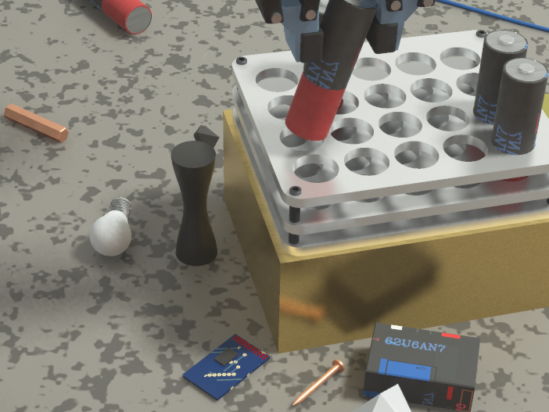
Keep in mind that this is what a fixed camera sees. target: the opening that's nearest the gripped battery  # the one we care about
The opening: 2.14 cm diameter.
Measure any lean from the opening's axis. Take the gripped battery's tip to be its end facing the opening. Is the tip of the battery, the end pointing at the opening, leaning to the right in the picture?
No
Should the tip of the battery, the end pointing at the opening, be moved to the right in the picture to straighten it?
Yes
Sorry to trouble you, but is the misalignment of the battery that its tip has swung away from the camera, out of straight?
No
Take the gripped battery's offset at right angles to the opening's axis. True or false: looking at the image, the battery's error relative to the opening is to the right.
True
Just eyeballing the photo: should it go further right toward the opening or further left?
It should go further left.
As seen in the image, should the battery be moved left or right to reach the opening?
Left
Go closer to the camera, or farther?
Farther.
